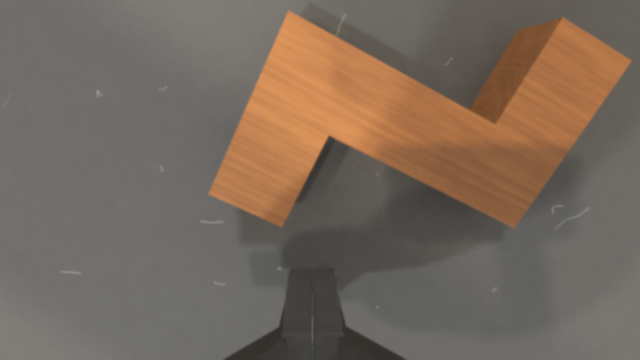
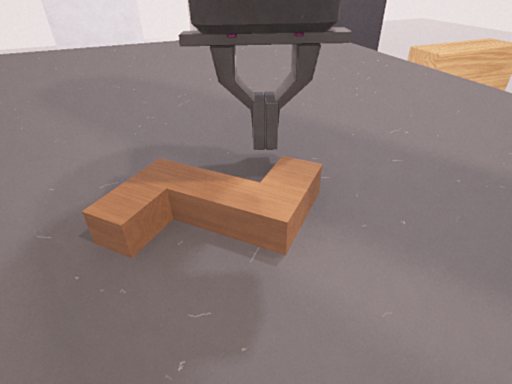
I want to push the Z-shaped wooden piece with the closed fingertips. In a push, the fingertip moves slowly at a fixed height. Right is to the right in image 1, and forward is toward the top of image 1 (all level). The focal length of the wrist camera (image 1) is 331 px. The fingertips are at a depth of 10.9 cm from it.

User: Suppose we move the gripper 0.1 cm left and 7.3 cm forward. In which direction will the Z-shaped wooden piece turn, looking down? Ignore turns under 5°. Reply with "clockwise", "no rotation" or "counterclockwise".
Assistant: clockwise

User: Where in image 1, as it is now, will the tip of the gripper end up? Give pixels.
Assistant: (307, 63)

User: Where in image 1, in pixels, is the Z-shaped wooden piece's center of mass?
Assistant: (402, 126)

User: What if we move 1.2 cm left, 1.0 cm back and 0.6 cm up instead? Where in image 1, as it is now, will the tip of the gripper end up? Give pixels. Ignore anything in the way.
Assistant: (275, 335)

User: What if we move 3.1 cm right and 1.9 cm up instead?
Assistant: (425, 336)
